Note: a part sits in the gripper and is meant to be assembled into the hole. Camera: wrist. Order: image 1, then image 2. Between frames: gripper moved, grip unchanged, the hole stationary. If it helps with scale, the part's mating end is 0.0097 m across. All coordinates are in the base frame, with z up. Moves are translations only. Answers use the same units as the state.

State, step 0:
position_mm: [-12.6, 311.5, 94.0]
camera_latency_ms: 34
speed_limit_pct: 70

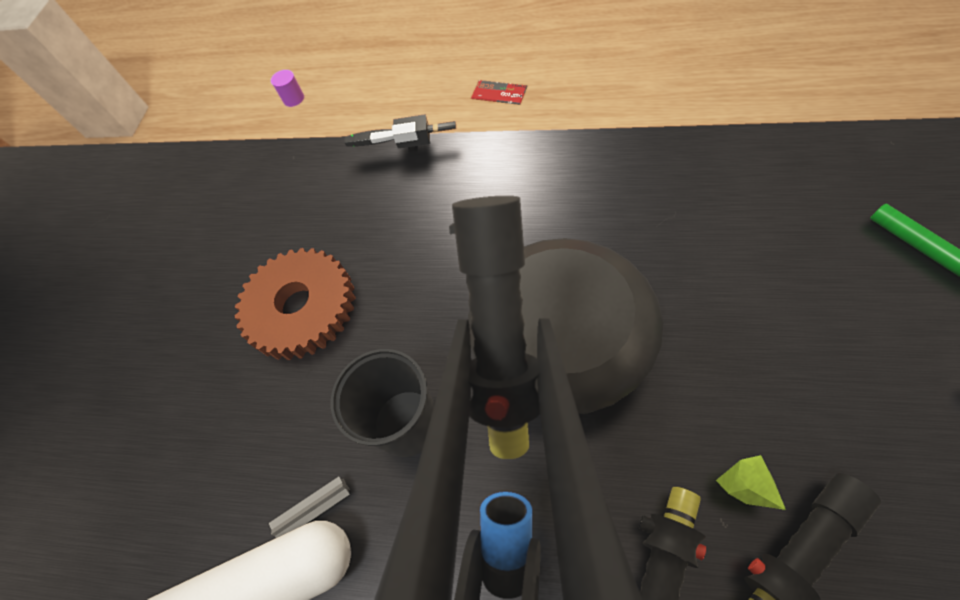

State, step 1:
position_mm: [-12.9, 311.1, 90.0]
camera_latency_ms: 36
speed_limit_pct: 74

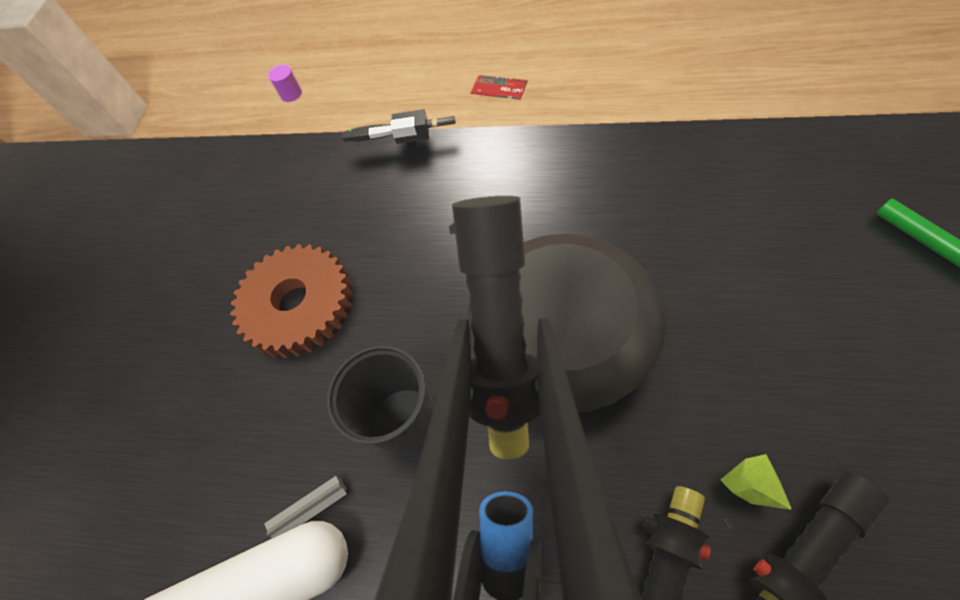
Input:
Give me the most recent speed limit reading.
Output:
74%

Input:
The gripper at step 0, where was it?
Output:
[-12.6, 311.5, 94.0]
